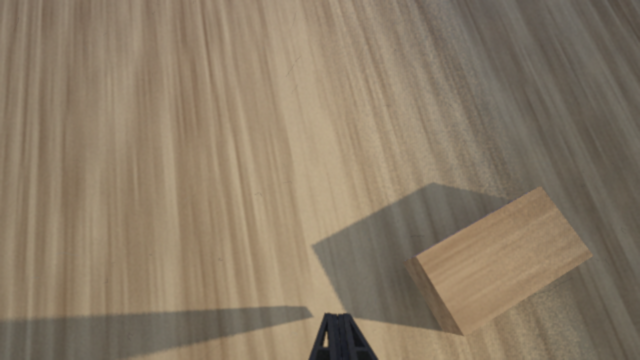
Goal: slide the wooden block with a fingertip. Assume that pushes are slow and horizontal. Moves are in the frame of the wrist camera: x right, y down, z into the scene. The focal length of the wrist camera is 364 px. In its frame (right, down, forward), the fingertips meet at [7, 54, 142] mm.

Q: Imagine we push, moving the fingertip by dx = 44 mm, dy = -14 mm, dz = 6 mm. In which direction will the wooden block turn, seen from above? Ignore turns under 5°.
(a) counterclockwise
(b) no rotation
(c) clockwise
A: b
